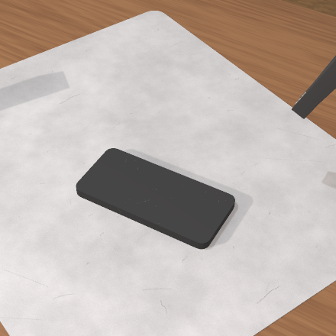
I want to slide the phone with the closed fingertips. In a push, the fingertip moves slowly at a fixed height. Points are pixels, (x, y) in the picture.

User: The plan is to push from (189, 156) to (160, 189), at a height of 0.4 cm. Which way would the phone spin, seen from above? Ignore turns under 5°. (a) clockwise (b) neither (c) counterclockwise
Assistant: b
